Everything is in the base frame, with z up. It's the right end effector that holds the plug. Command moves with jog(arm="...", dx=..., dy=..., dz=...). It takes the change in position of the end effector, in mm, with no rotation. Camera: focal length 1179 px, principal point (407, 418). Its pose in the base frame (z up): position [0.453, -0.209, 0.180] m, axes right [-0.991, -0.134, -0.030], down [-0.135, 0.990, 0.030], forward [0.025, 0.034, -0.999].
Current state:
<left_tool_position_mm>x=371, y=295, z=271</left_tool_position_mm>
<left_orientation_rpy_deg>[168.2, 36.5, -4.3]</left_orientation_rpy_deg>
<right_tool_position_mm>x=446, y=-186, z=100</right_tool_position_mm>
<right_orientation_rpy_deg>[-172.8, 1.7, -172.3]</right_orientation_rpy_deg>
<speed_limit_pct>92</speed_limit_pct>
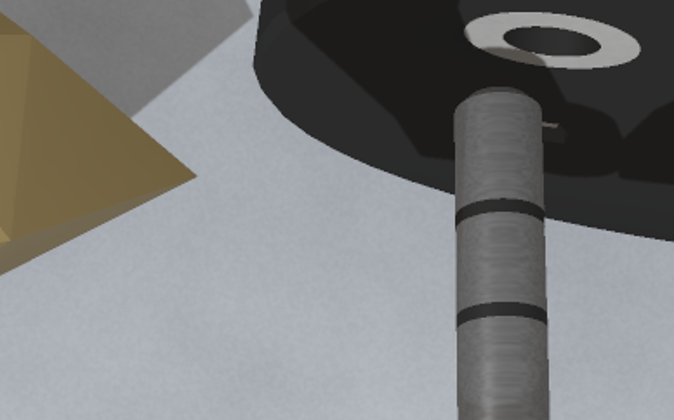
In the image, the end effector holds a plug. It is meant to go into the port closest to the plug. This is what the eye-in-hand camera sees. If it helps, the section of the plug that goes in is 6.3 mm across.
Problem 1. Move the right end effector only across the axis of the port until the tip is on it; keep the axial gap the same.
jog(arm="right", dx=-3, dy=0, dz=2)
